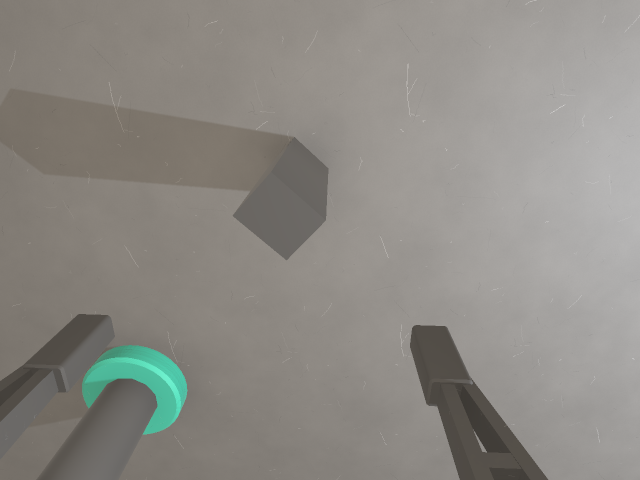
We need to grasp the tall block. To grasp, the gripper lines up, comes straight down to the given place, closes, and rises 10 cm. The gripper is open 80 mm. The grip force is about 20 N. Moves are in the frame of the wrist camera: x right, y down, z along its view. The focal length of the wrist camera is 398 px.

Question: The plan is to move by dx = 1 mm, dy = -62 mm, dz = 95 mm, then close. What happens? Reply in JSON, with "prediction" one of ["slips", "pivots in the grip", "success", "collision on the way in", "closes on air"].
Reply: {"prediction": "slips"}

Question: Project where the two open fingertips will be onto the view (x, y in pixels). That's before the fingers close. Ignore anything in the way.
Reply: (212, 163) and (369, 167)

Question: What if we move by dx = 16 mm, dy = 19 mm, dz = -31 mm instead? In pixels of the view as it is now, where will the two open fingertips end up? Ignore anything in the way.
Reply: (113, 458) and (529, 474)

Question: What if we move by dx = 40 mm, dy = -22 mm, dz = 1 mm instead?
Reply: (263, 246) and (559, 254)
